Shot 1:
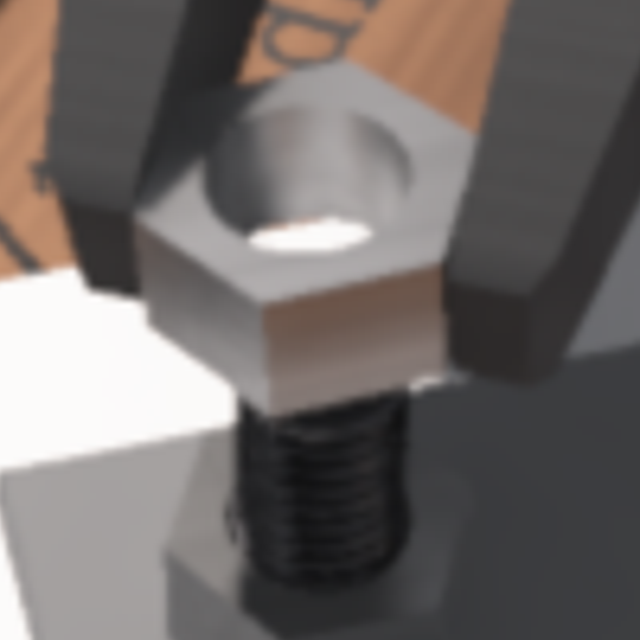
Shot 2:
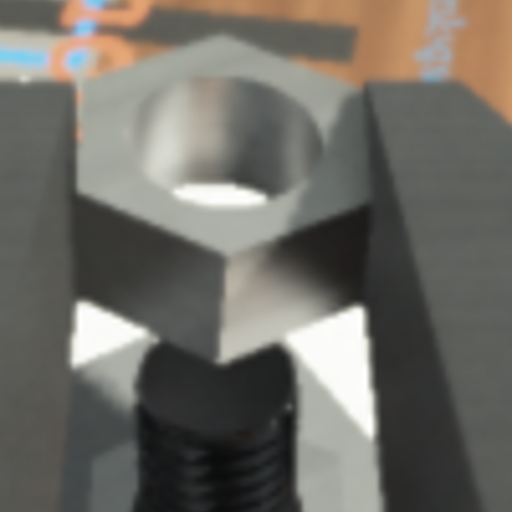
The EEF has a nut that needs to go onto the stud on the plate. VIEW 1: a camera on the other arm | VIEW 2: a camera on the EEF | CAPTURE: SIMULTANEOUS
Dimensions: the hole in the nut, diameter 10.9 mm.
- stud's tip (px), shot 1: [321, 366]
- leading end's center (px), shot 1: [314, 292]
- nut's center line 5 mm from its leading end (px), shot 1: [309, 224]
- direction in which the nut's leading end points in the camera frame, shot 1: [0.11, 0.79, 0.61]
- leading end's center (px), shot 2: [215, 249]
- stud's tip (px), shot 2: [217, 374]
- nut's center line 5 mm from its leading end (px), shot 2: [220, 185]
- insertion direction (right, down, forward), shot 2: [0.00, 0.77, 0.63]
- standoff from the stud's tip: 8 mm
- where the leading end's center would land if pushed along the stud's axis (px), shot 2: [215, 347]
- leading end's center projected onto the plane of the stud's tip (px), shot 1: [312, 395]
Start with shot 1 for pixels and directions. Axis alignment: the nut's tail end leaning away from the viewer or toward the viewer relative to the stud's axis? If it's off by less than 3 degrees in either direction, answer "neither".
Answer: neither
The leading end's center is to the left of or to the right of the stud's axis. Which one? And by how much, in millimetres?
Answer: 0 mm
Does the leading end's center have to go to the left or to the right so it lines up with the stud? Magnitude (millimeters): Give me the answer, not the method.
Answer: 0 mm
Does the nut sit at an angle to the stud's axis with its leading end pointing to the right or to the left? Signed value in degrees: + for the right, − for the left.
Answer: 3.3
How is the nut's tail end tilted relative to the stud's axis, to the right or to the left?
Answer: left
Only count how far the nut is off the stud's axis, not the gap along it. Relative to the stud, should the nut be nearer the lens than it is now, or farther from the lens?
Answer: Farther
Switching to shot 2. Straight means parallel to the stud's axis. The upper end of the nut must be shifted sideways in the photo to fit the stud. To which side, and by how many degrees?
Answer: Left, 3.4°
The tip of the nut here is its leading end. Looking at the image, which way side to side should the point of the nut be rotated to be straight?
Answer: Right
